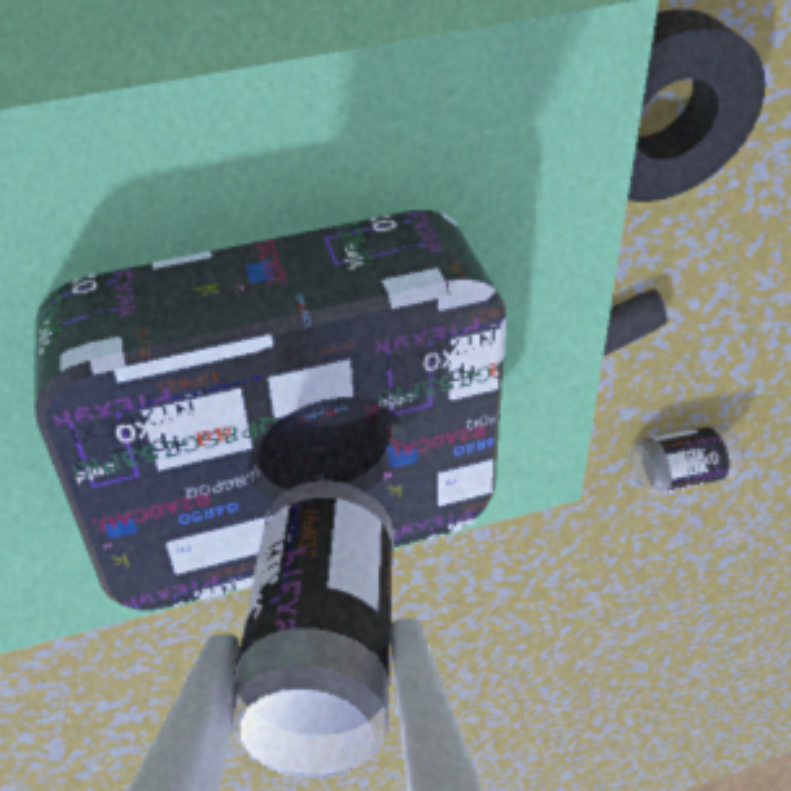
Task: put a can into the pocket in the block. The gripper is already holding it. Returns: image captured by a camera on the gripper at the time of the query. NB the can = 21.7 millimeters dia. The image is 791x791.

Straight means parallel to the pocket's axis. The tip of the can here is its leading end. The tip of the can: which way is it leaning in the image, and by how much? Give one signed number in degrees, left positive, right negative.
-15°
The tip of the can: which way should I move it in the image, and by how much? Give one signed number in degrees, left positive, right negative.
15°
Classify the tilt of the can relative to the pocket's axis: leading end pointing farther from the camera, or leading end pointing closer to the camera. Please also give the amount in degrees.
14 deg farther
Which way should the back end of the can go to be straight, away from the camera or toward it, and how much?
Away from the camera, 14 degrees.
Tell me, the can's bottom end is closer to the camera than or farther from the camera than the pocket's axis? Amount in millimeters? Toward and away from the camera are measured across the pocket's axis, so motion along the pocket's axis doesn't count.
4 mm farther
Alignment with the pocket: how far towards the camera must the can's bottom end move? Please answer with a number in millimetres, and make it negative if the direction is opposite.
+4
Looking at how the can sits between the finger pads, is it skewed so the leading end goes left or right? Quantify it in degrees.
6 deg right
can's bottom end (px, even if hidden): (329, 523)
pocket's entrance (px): (328, 455)
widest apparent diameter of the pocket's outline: 139 px
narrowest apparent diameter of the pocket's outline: 88 px
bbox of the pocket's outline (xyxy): [260, 405, 394, 500]
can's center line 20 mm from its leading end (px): (319, 616)
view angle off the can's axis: 43 deg
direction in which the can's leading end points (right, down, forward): [0.05, -0.45, 0.89]
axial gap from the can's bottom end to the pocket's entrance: 11 mm
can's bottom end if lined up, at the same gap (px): (344, 505)
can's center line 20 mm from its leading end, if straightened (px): (360, 628)
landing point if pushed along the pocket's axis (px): (314, 472)
